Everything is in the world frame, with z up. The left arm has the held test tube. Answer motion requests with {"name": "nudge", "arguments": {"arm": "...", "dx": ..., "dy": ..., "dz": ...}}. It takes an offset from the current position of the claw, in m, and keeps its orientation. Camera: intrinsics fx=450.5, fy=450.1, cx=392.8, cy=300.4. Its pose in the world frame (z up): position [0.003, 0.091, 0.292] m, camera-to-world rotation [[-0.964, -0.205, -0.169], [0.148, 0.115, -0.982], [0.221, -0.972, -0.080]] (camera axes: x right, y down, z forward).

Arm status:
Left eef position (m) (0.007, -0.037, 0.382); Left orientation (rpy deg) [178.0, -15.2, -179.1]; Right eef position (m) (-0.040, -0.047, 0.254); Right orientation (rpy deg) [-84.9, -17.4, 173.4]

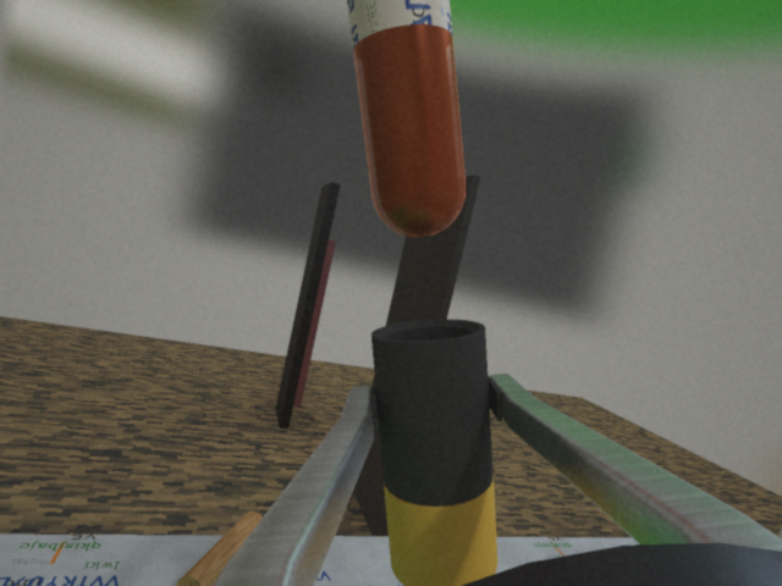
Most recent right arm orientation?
[-84.9, -17.4, 173.4]
